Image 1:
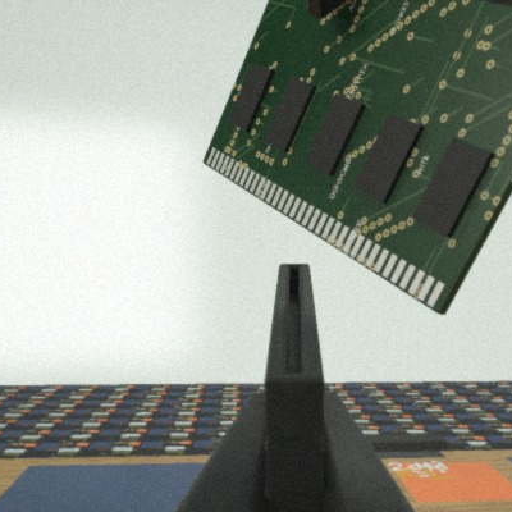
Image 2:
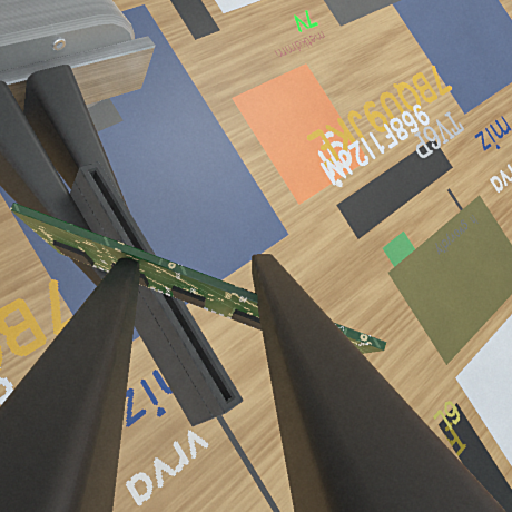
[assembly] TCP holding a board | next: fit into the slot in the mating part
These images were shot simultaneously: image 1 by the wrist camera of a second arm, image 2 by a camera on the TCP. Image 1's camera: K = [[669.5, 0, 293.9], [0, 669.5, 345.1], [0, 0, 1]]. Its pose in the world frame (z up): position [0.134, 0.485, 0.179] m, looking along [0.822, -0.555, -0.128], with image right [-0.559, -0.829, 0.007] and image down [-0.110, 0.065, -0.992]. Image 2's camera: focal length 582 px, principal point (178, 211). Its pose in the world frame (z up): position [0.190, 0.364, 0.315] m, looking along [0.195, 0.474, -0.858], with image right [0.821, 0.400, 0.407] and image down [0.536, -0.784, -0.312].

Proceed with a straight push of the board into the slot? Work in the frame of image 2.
No. Swing the board's tail end 21° to the right and 13° toward the top of the picture, pivoting on its leading end. Twist it 38° clockwise, as seen from its tail end. Move the board 5.5 mm to the left and 9.8 mm toward the top of the picture. Then push it straight in.

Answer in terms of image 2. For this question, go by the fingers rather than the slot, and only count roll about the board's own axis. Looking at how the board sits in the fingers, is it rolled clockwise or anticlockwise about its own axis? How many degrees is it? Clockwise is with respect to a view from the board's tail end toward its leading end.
22° clockwise
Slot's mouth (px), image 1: (294, 302)
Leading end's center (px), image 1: (298, 223)
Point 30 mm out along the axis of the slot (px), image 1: (294, 111)
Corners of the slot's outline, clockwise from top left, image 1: (289, 266), (298, 266), (302, 368), (286, 368)
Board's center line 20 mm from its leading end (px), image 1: (348, 116)
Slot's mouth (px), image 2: (157, 278)
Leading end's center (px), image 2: (192, 301)
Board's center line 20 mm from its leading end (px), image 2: (191, 289)
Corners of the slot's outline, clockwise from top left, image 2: (92, 174), (98, 172), (230, 392), (224, 396)
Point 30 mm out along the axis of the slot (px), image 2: (198, 231)
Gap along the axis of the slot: 11.7 mm
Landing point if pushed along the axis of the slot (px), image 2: (176, 315)
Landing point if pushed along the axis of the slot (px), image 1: (298, 288)

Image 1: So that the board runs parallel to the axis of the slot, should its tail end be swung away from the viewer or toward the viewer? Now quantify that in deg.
1° away

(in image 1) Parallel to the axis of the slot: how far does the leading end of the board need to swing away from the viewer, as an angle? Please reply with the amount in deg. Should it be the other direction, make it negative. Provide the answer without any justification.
-1
